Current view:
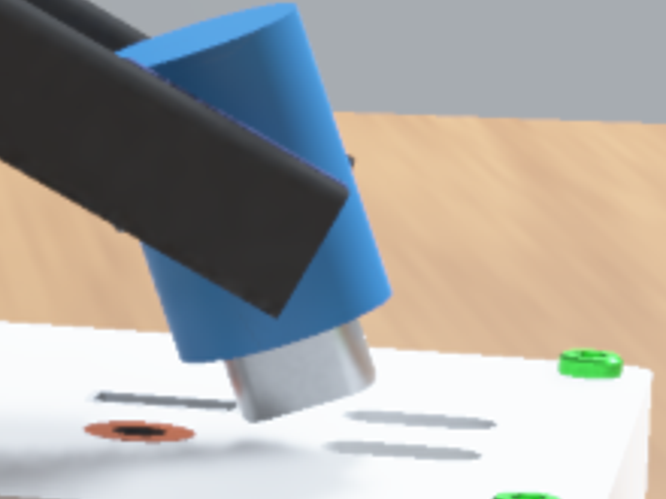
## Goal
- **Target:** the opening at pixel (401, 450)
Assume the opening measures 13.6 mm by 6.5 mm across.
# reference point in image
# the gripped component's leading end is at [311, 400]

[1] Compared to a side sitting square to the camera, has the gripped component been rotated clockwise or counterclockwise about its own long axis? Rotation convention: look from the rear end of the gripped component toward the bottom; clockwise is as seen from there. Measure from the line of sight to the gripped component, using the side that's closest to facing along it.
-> Clockwise

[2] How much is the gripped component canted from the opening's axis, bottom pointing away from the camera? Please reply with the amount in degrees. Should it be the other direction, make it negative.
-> 5

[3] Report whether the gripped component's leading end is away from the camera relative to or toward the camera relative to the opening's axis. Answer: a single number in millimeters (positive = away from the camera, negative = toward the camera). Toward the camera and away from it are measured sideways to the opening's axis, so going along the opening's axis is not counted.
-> 2.4

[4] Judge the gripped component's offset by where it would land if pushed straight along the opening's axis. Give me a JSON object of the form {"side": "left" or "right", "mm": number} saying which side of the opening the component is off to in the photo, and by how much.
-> {"side": "left", "mm": 7.7}

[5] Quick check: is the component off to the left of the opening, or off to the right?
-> It's off to the left.

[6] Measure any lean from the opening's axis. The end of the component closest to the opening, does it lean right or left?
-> It leans right.

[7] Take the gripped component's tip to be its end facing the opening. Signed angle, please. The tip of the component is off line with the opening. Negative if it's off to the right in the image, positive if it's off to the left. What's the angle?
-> -21°

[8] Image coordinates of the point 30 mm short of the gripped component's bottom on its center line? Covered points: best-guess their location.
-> [197, 64]

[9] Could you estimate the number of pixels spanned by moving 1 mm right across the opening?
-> 12.1

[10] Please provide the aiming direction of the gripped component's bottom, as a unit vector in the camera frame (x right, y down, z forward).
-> [0.31, 0.94, 0.12]

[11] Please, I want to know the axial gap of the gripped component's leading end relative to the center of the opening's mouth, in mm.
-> 3.3 mm

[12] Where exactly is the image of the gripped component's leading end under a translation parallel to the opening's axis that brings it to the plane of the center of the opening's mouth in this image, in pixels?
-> [309, 440]
